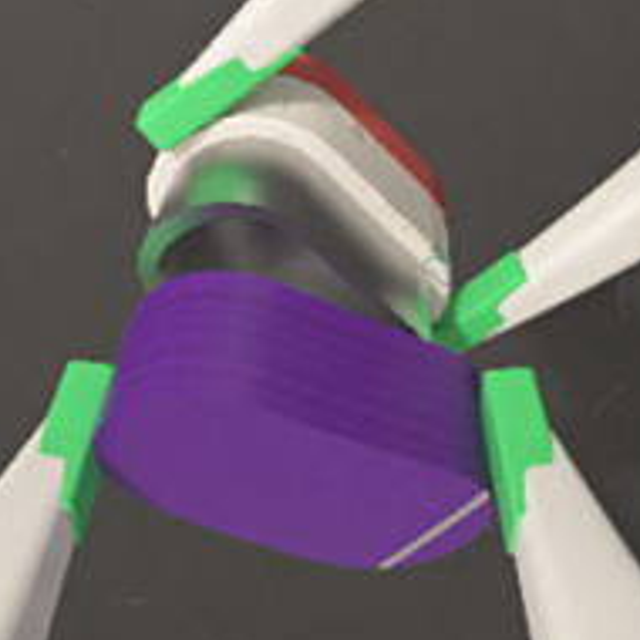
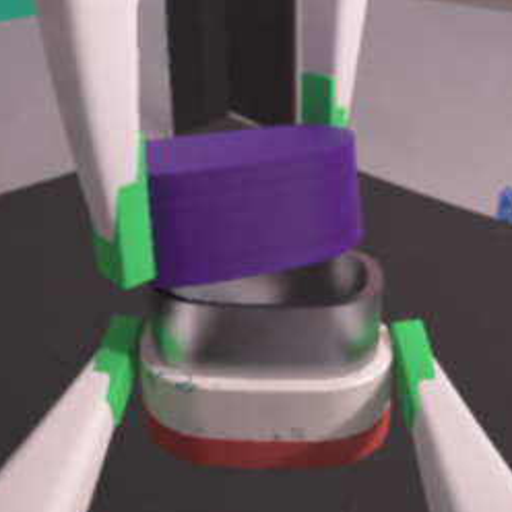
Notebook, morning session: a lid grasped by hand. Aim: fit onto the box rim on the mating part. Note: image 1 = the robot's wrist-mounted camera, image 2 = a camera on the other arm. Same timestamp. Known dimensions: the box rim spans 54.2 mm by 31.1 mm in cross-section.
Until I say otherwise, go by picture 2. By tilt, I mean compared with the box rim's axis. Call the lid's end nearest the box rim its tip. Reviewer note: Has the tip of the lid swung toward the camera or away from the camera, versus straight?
The tip has swung 3° toward the camera.
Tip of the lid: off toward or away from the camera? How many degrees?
Toward, 3°
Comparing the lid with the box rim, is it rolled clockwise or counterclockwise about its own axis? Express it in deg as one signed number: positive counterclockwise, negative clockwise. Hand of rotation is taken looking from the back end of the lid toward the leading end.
+20
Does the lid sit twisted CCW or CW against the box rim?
It sits twisted 20° CCW.
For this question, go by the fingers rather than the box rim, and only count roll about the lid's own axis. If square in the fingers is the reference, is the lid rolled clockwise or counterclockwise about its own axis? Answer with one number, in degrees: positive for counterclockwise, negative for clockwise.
-30
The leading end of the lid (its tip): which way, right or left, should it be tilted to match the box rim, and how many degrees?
Left, 5°
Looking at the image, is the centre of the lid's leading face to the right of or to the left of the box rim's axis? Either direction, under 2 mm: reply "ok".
left
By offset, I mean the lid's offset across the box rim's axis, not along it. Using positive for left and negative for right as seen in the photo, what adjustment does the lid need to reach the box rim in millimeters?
-6 mm
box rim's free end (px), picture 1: (287, 323)
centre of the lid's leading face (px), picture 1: (306, 372)
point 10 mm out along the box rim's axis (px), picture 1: (279, 364)
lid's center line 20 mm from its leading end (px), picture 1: (296, 469)
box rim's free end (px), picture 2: (264, 274)
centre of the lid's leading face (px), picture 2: (238, 247)
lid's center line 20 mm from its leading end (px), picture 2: (229, 167)
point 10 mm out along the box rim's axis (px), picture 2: (263, 237)
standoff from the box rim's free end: 7 mm
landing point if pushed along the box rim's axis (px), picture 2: (239, 273)
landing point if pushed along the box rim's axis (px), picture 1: (310, 343)
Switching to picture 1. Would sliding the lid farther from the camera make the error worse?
Yes
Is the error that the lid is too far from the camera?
Yes
